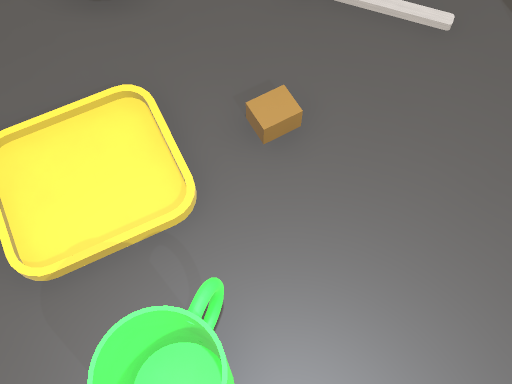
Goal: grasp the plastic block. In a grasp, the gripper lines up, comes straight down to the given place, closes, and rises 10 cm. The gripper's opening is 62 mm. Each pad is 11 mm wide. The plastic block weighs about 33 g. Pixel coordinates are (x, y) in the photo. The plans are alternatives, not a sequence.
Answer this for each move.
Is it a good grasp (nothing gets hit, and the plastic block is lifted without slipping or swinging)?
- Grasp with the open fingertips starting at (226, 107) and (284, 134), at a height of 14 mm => No.
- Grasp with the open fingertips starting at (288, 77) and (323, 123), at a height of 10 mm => No.
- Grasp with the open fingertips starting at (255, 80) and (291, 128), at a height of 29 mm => No.
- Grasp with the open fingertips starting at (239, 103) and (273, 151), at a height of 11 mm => Yes.
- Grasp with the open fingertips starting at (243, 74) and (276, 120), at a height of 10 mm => No.
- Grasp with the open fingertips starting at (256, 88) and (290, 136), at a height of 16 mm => Yes.
